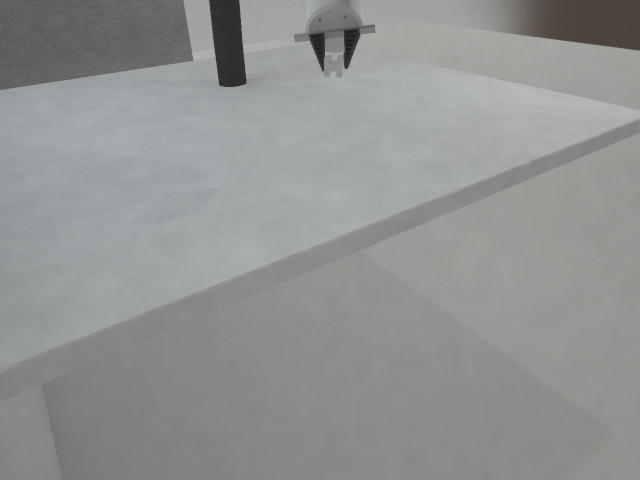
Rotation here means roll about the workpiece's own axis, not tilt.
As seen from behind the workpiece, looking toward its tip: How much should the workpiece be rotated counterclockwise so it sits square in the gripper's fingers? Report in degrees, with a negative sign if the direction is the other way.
-8
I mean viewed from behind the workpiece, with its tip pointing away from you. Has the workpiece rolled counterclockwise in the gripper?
yes
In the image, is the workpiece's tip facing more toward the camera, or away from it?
toward
